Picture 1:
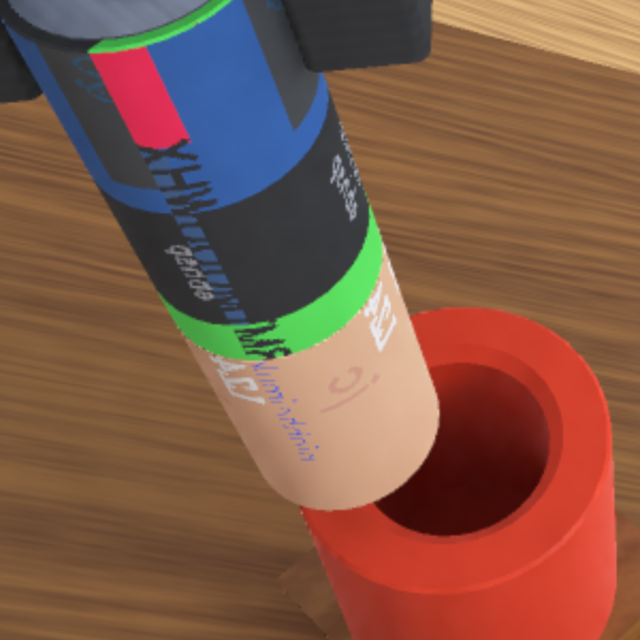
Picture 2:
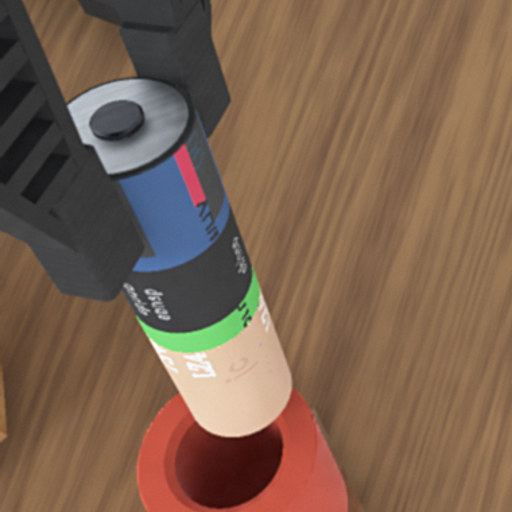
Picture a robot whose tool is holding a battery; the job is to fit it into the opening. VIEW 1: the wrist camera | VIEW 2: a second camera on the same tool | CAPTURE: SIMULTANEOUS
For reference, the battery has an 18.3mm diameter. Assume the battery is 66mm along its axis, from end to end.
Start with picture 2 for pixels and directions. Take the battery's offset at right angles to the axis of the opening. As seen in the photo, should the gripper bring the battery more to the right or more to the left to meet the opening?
It should bring it more to the left.
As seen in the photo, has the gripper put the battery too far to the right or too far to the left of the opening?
It has put it too far to the right.
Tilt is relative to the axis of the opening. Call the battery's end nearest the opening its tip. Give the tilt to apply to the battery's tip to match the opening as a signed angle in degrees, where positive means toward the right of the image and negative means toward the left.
+2°
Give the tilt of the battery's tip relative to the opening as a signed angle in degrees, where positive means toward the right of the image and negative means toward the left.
-2°
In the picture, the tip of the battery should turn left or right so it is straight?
right
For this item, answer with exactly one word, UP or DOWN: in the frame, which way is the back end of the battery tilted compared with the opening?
UP
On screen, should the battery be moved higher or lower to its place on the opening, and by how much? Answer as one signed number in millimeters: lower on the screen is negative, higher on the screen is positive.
-9.6 mm
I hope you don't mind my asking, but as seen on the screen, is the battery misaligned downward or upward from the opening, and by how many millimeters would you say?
Upward, 9.6 mm
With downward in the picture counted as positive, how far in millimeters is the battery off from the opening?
-9.6 mm
